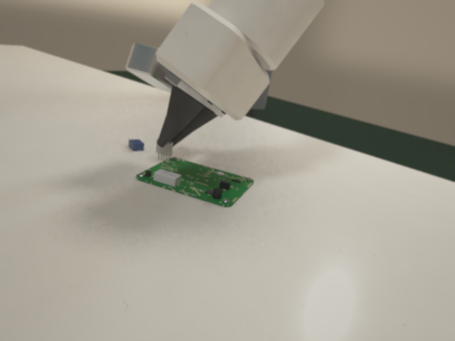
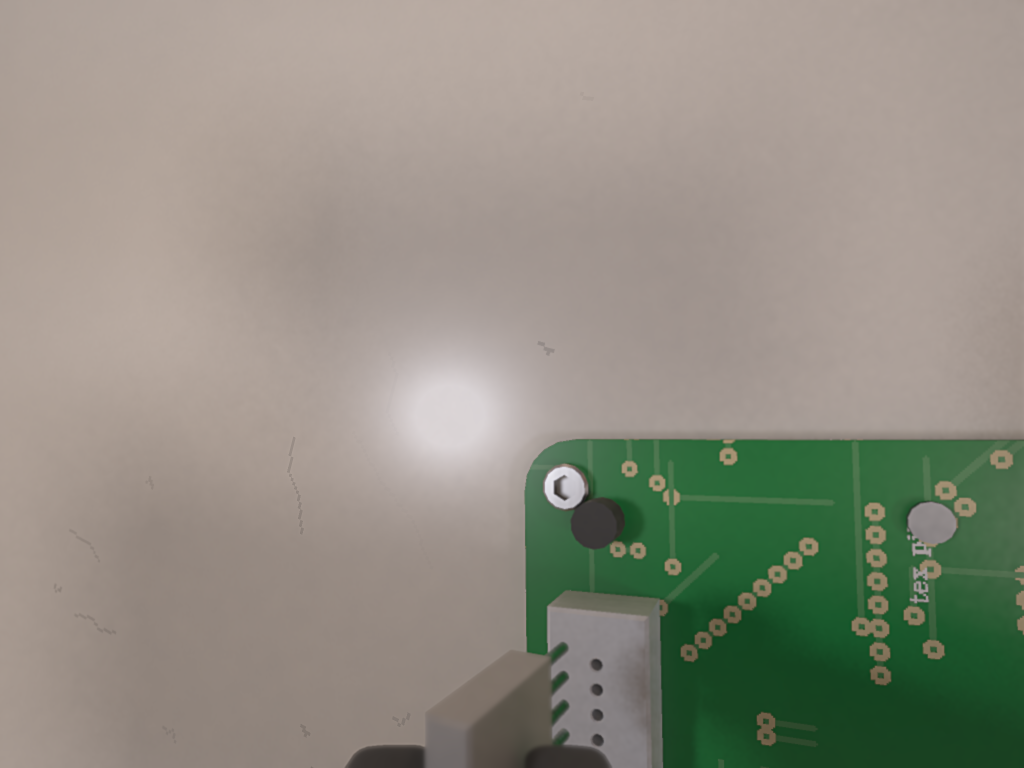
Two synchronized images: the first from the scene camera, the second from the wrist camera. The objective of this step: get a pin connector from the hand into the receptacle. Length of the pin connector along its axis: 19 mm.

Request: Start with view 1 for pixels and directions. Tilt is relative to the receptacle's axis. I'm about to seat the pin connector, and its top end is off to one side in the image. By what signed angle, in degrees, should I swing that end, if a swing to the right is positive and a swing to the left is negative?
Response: 1.7°
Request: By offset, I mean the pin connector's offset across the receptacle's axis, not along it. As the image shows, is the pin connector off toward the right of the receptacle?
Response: No
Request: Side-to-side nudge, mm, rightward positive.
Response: 4.7 mm
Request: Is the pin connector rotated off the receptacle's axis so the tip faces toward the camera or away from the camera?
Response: away
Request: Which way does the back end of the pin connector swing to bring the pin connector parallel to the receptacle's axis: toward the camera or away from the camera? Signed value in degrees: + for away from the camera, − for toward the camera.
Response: +6.0
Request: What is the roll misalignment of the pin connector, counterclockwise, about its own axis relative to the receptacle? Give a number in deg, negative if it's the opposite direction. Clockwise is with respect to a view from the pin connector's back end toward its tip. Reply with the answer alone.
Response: -0.6
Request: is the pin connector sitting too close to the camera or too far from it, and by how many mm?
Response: too far from the camera, 2.1 mm
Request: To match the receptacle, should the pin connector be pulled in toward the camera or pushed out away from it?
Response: Pulled in
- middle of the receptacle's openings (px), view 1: [167, 173]
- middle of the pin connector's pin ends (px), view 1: [163, 160]
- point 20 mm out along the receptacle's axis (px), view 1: [170, 151]
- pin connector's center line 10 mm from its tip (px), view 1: [164, 150]
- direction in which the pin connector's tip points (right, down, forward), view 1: [-0.13, 0.88, 0.45]
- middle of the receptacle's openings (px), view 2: [597, 715]
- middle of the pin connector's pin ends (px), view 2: [564, 705]
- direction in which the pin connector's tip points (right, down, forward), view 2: [0.47, 0.01, 0.88]
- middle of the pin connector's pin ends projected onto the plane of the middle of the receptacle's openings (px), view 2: [592, 664]
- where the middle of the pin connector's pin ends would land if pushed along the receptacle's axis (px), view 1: [162, 172]
